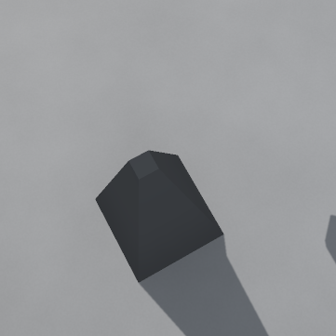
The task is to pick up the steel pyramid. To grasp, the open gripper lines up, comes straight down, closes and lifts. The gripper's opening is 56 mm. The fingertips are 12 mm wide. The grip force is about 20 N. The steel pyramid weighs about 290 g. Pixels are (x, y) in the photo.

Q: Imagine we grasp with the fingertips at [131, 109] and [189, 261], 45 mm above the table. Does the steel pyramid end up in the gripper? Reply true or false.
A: true
